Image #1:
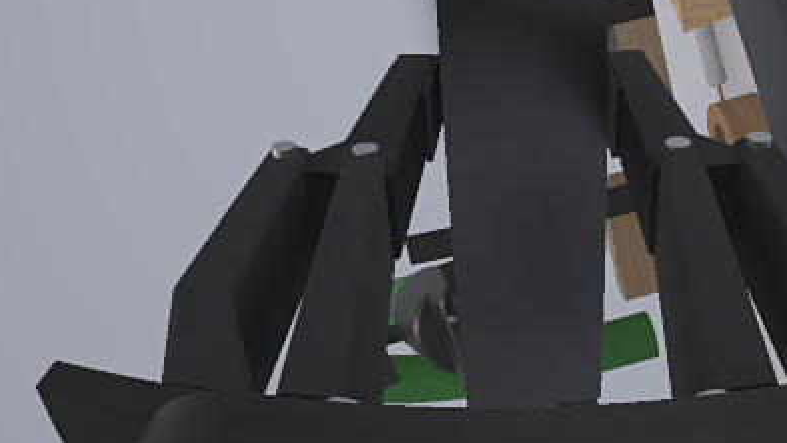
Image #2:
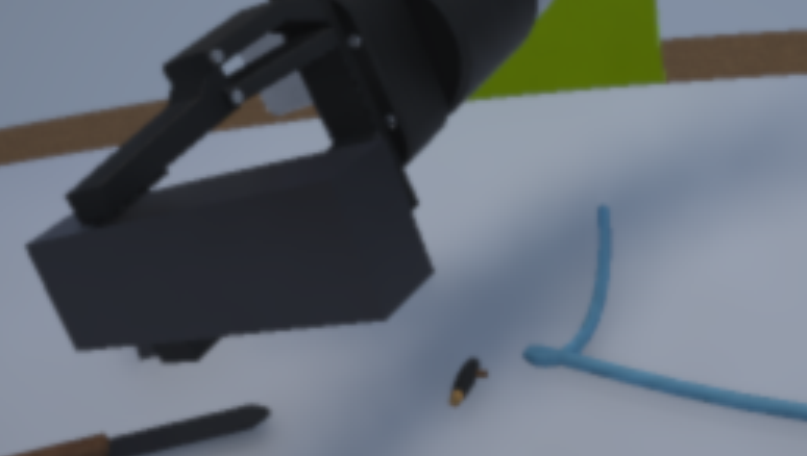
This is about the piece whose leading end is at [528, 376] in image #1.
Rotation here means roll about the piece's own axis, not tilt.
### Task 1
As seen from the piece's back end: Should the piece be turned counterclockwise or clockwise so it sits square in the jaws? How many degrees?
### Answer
Clockwise, 6°
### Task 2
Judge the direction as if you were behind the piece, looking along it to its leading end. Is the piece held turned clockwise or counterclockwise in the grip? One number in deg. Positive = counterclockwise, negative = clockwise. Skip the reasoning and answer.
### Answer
6
